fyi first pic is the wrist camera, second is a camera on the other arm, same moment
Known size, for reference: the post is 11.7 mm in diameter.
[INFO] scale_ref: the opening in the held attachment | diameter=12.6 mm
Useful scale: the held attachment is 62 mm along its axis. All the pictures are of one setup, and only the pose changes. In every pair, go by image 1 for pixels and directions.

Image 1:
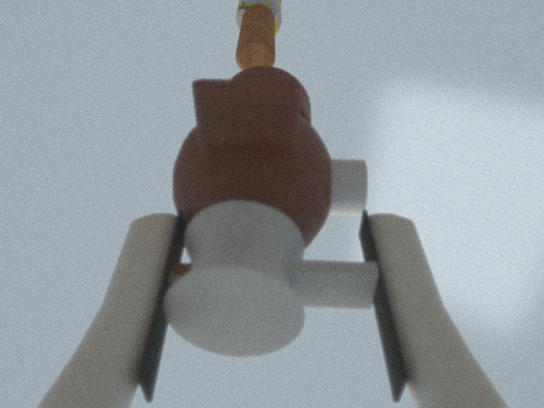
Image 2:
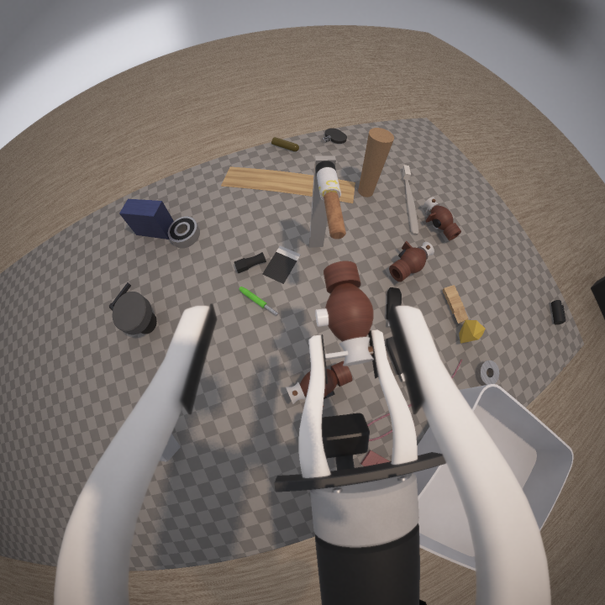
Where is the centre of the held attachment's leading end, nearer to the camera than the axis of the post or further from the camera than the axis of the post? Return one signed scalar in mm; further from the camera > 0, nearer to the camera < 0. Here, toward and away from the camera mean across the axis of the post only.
2.4

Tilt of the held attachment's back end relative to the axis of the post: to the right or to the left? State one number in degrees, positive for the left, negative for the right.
3.0

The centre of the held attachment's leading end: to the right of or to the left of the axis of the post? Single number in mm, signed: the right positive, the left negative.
3.3

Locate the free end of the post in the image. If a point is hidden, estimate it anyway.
(255,58)

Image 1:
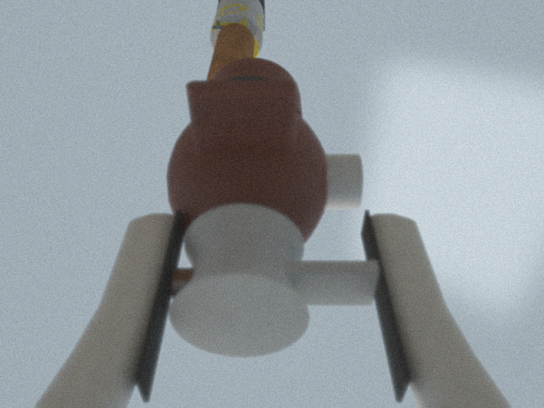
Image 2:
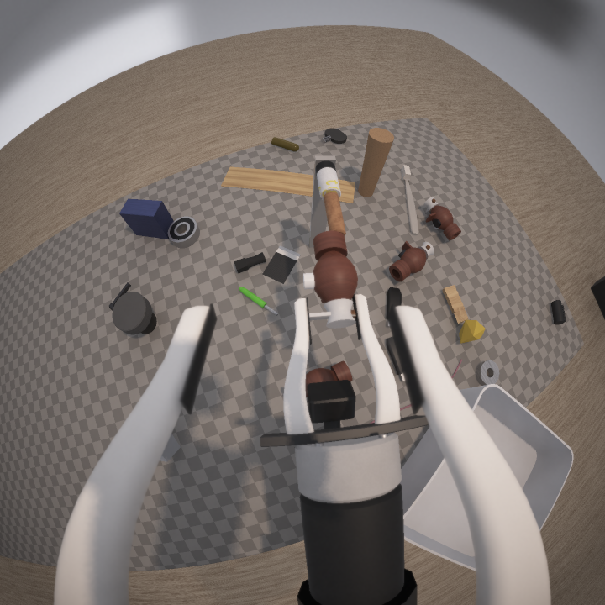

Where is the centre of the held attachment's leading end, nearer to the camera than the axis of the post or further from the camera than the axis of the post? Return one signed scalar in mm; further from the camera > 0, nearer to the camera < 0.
-1.5

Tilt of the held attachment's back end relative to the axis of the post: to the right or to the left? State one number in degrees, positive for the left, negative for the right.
0.0

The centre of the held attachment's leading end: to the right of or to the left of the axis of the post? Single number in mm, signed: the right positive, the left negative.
6.8

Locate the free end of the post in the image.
(226,98)

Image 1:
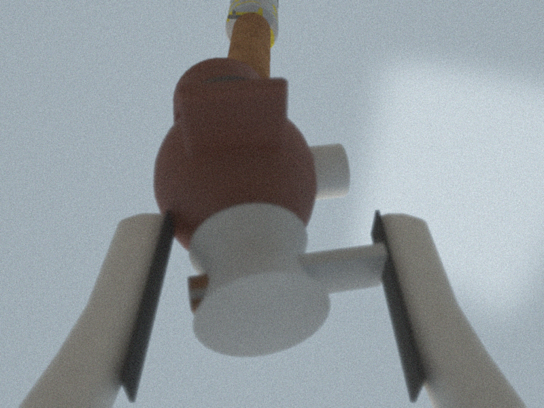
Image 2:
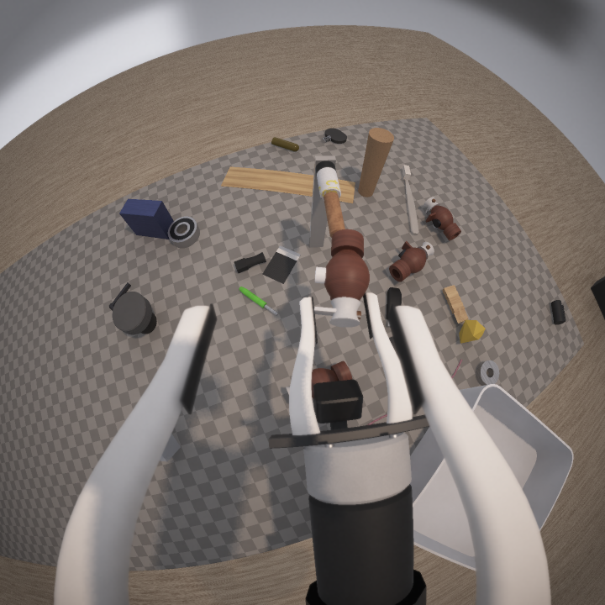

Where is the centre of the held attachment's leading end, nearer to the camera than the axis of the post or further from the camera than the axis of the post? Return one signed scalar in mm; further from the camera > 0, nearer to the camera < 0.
3.2

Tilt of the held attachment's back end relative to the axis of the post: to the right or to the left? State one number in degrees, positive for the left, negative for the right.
-10.3

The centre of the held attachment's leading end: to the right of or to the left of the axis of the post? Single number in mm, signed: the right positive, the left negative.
-5.5

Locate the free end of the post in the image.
(246,86)

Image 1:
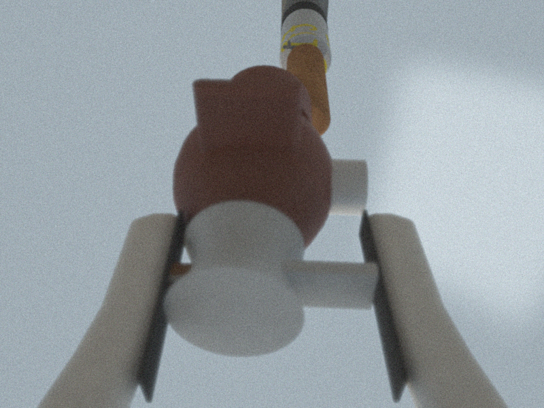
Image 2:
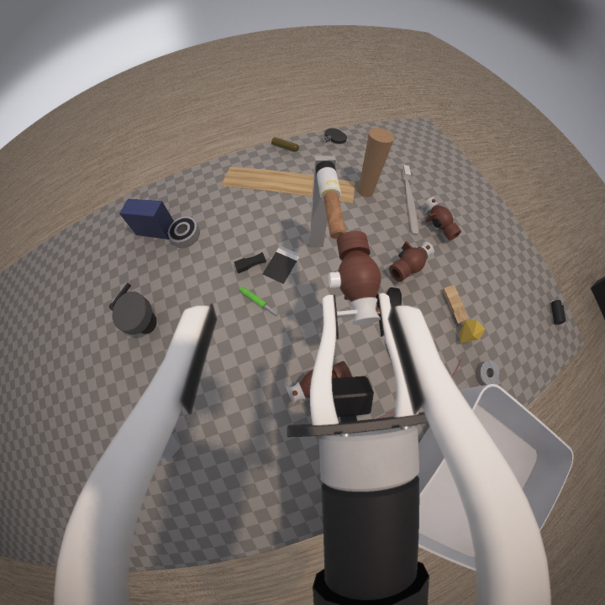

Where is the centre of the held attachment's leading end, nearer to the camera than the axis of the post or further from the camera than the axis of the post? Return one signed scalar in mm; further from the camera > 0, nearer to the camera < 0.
-3.7

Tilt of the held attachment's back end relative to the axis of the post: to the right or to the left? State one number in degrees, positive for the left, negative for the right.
0.8

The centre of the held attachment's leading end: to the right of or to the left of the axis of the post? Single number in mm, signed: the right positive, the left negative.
-10.5

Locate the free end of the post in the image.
(307,122)

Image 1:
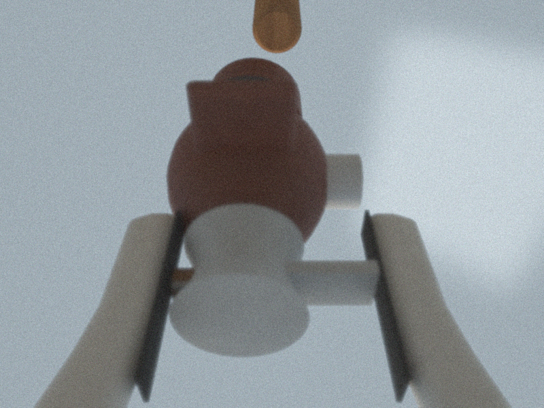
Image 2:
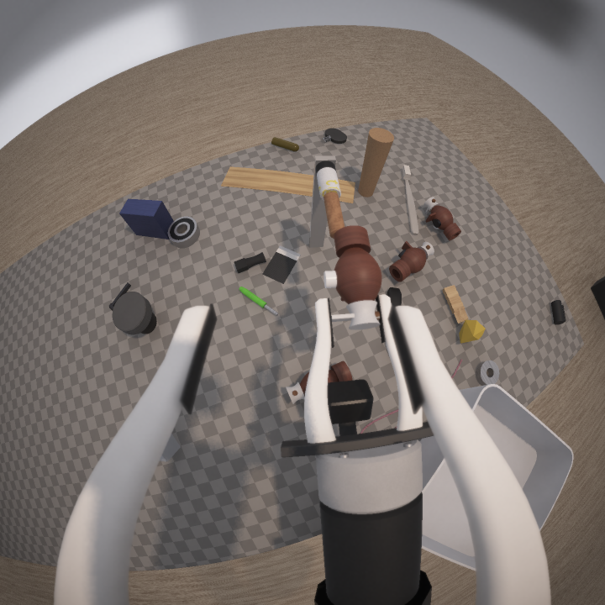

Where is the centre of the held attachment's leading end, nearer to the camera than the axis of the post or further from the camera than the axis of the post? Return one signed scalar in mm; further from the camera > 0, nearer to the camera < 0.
14.0

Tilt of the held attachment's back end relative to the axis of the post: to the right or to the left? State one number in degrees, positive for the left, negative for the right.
-0.3

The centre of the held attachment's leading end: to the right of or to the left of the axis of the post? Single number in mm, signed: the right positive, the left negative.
-4.7

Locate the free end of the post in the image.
(276,31)

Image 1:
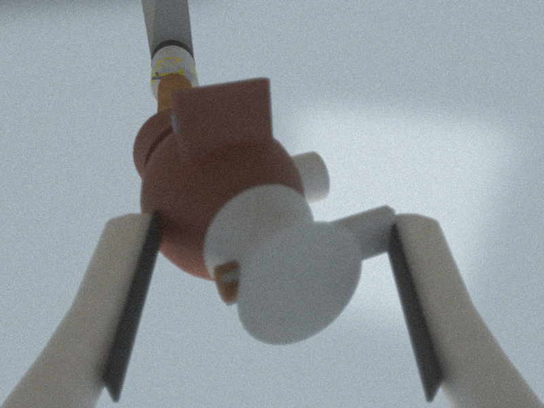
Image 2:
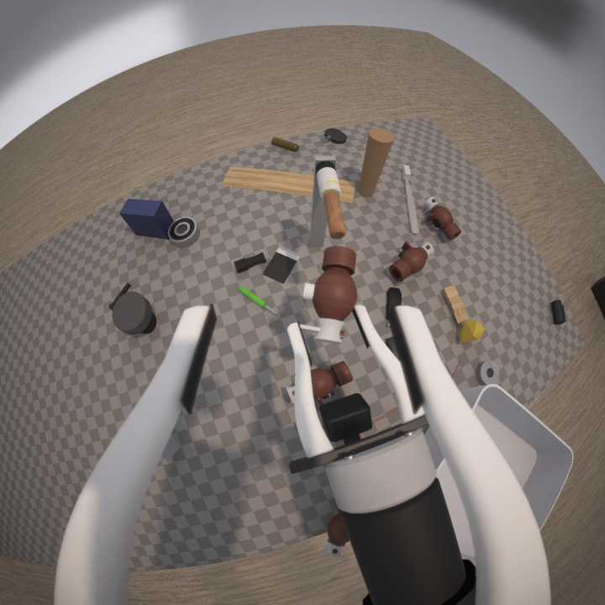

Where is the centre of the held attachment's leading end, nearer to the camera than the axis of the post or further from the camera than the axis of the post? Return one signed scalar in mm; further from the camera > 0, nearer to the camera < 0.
-1.9

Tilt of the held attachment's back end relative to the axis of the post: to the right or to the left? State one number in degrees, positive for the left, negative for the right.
-13.8

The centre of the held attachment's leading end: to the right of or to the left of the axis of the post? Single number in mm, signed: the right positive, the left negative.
-0.1

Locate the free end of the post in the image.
(178,136)
